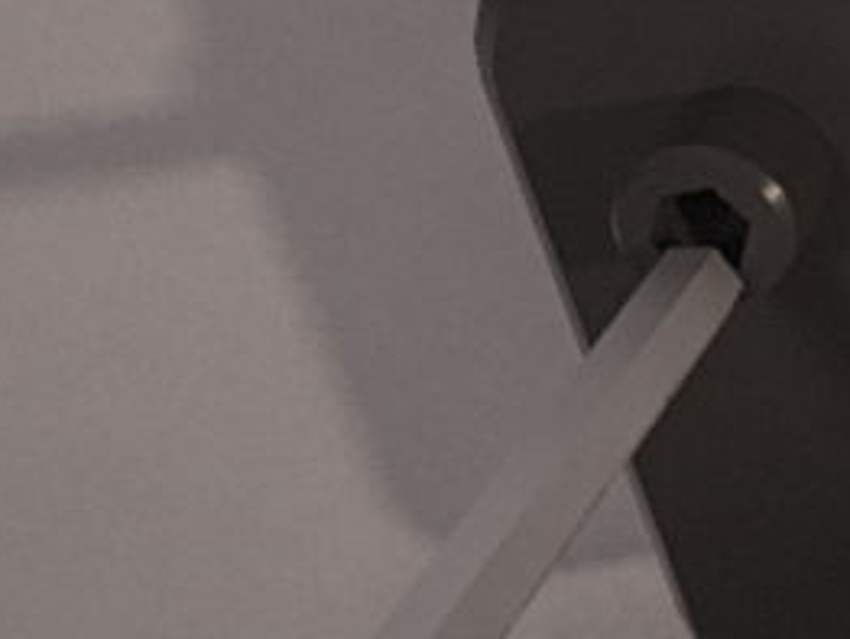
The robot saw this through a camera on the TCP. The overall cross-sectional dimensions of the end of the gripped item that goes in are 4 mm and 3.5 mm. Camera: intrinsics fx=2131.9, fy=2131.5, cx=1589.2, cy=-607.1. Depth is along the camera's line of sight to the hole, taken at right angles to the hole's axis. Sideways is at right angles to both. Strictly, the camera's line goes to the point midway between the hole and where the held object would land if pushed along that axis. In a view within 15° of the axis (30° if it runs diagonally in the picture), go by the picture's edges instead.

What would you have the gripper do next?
Turn the gripped item 10 degrees counterclockwise, as seen from its back end. Shift the gripped item 1 mm left and 2 mm towards the camera. Then guide it straight in.

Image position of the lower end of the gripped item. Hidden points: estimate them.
(700,279)

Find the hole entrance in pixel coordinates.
(699,232)

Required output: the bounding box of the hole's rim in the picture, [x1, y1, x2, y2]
[649, 188, 750, 276]

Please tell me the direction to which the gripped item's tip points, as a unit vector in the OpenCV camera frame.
[0.06, -0.24, 0.97]

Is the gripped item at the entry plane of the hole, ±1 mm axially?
Yes

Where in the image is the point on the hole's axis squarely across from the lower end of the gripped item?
(697,235)

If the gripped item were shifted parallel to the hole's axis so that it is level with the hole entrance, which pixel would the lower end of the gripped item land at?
(702,276)
